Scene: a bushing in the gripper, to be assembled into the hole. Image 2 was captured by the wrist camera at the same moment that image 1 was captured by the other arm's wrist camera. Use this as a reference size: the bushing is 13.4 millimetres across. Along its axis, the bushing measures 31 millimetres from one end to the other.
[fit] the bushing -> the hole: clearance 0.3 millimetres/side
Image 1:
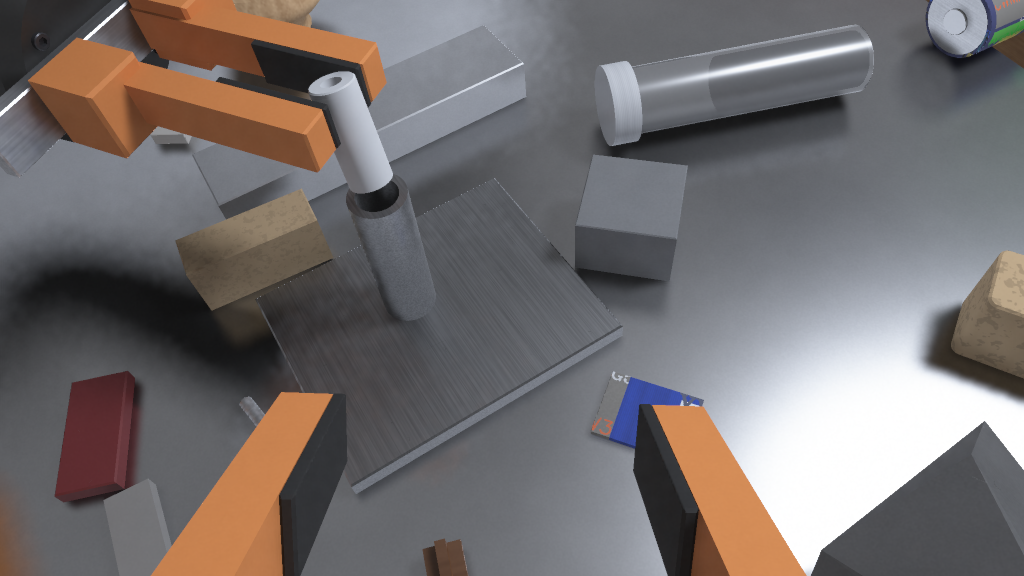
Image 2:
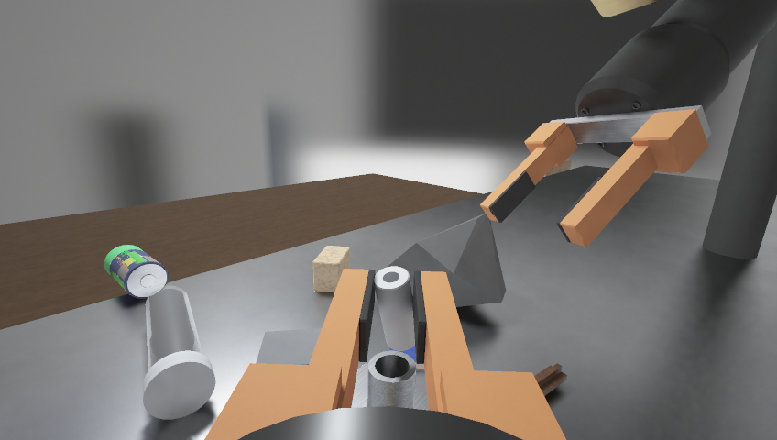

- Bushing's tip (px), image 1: (371, 180)
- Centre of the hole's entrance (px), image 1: (376, 194)
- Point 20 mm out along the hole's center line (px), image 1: (361, 148)
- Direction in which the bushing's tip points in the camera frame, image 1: [0.23, 0.74, 0.63]
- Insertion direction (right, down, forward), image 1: [0.08, 0.57, 0.82]
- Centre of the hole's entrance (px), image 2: (392, 365)
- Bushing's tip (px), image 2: (402, 337)
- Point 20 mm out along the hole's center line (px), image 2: (393, 322)
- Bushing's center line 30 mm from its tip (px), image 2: (391, 280)
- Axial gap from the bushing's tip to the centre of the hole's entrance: 11.3 mm
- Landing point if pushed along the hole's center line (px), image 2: (401, 361)
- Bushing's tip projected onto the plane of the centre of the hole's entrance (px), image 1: (379, 205)

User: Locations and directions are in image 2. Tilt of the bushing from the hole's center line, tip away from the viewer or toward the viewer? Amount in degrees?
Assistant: Away, 15°

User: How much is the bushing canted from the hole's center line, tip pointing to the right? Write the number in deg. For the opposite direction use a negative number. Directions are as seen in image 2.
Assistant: +9

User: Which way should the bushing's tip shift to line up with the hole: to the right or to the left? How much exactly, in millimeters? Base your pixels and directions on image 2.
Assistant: Left, 3.6 mm

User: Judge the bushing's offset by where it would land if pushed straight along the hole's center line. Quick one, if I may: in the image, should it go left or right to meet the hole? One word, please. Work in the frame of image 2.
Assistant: left

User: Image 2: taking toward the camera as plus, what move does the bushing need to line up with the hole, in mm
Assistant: +3.0 mm

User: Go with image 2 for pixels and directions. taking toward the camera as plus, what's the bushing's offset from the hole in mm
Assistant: -3.0 mm
